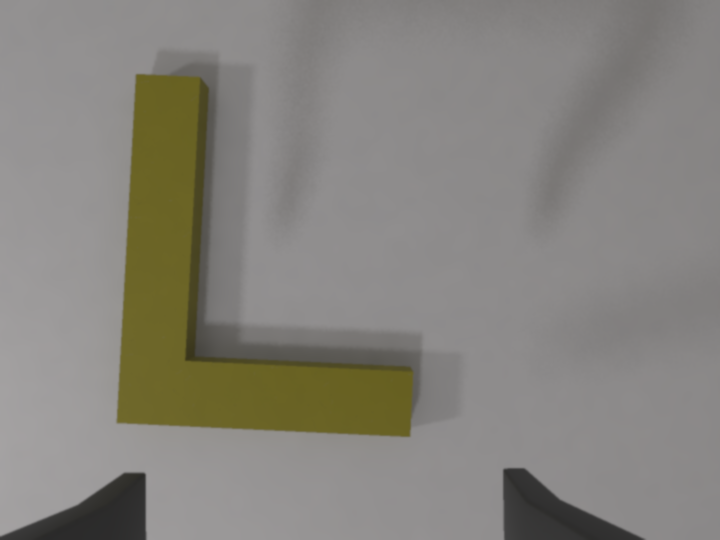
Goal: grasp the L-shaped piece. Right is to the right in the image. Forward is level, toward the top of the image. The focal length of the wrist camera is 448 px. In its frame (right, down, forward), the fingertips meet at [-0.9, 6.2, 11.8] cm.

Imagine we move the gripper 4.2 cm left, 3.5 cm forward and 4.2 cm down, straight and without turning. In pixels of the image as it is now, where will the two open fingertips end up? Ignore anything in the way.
[85, 349] and [347, 346]

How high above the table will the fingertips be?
2.2 cm

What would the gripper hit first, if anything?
Nothing
